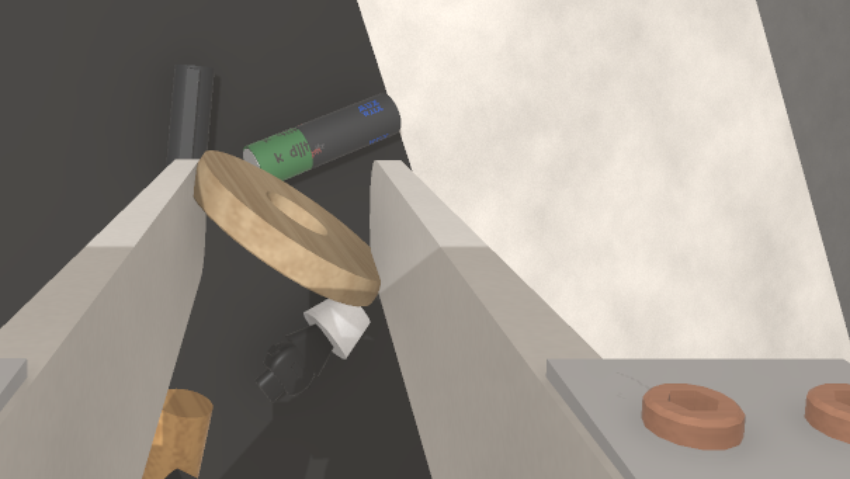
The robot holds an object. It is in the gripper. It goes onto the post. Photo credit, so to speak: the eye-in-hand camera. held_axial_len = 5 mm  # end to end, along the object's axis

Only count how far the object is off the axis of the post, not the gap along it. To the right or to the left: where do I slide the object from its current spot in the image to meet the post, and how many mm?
To the left, 9.8 mm
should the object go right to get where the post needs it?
no
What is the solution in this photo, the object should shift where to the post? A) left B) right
A
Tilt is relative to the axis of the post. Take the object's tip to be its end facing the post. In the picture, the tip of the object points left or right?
left
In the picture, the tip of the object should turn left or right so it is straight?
right
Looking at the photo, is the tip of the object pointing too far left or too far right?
It's pointing too far left.
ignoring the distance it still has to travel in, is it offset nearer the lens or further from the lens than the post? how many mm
further from the lens, 0.7 mm
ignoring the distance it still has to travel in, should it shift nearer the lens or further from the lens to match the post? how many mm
nearer the lens, 0.7 mm
